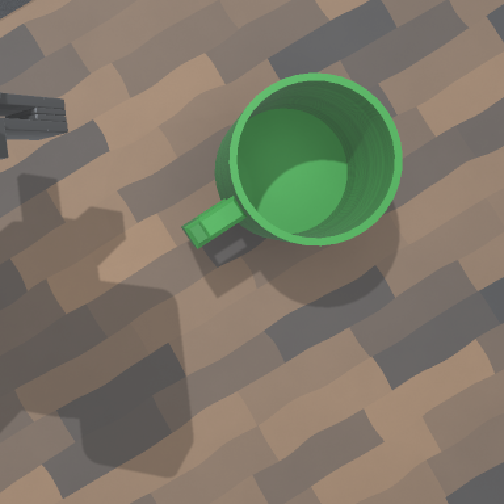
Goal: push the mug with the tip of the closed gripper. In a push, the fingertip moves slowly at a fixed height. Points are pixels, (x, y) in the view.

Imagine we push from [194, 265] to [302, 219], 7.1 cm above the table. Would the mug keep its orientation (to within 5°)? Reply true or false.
false
